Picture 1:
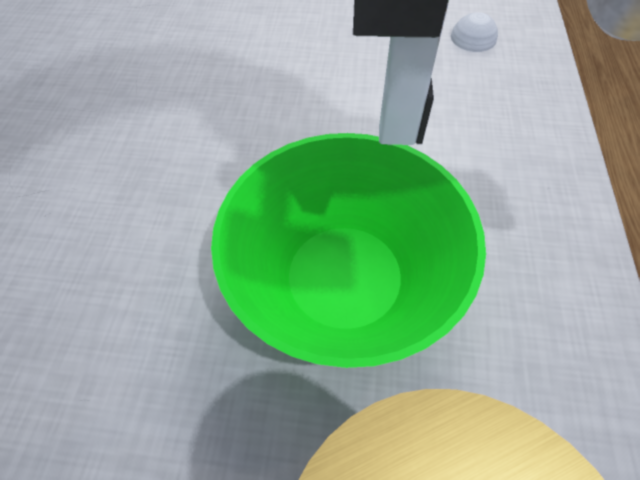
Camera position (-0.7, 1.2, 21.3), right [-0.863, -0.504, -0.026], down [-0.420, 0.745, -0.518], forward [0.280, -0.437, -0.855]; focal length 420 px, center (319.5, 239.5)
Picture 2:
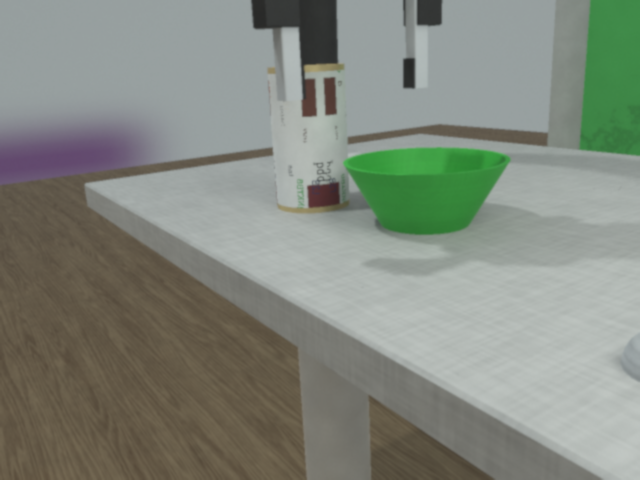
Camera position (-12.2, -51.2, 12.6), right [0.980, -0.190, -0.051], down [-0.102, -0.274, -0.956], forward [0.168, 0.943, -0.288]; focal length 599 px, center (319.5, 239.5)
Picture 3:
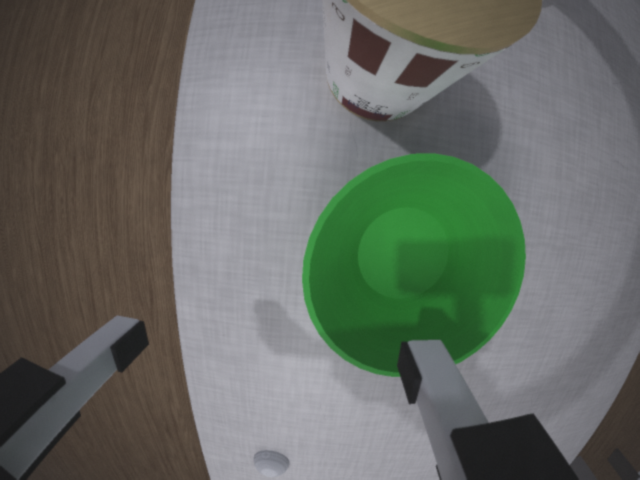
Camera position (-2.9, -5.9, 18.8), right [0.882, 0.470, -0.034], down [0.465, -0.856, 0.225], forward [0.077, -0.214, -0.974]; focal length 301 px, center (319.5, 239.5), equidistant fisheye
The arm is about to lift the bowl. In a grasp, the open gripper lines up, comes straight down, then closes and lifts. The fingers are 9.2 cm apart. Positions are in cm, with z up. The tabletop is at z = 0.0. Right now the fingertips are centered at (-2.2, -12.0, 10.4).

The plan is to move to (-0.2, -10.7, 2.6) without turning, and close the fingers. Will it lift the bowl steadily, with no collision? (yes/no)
no

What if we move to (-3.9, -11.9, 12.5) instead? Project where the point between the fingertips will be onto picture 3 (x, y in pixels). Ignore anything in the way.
(192, 360)

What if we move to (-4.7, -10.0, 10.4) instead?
(217, 265)

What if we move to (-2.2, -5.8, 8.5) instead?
(351, 179)
